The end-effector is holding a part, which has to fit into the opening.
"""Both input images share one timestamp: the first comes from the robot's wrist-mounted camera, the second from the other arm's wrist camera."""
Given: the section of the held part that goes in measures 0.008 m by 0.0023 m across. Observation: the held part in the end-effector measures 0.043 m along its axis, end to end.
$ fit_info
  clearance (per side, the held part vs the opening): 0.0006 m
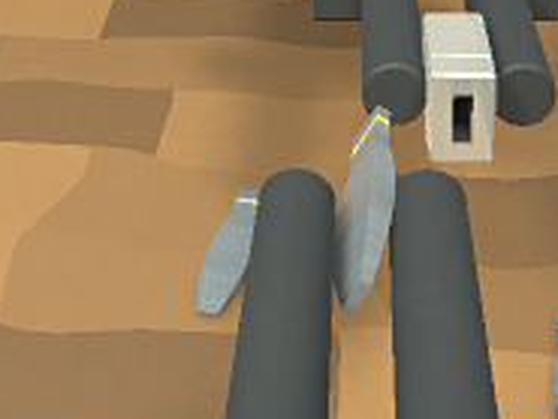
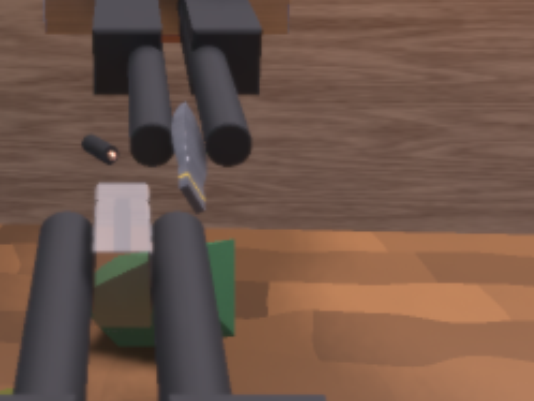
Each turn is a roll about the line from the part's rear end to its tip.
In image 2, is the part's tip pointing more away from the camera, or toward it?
toward

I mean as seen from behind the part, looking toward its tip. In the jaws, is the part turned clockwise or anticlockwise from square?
clockwise

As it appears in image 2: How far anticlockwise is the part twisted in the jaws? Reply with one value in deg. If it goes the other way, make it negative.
31

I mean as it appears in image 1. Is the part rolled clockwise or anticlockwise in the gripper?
clockwise

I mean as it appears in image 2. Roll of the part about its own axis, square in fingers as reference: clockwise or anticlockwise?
anticlockwise
